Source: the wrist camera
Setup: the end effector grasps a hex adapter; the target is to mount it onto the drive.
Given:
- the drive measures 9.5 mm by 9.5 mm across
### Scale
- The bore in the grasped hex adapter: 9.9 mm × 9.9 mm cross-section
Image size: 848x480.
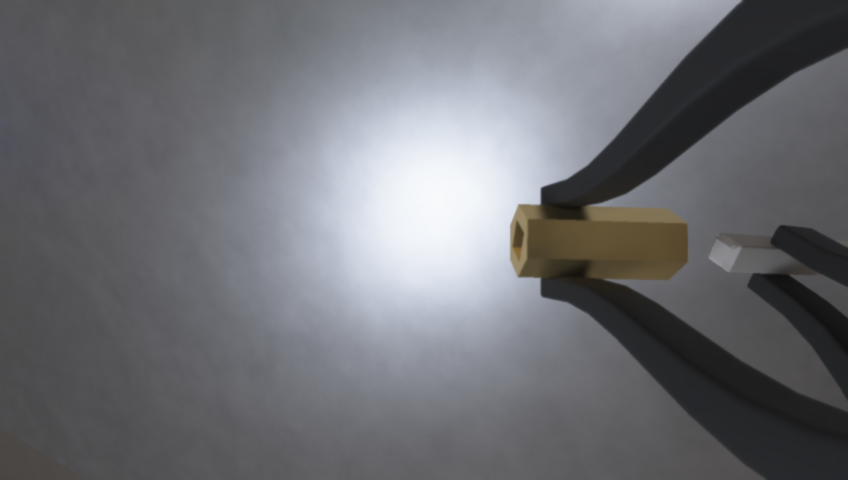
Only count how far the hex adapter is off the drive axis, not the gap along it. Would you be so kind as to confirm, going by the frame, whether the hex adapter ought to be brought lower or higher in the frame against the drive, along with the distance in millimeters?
Lower, 1.5 mm
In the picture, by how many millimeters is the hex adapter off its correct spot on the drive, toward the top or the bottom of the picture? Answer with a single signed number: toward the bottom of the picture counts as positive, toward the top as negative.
-1.5 mm
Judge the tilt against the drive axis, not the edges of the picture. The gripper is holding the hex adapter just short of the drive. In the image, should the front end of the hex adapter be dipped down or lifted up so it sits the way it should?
down
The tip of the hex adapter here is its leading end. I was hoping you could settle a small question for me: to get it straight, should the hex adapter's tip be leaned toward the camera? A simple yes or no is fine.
No
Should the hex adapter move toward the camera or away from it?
toward
